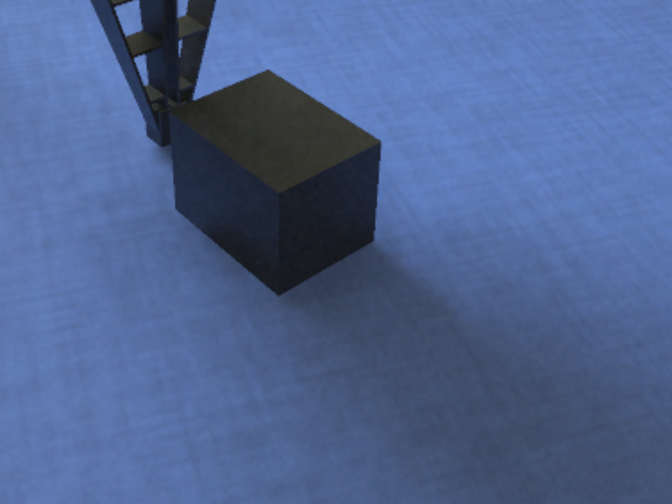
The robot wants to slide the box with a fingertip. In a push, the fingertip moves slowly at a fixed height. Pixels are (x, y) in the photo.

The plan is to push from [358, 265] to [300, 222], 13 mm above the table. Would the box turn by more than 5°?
No.
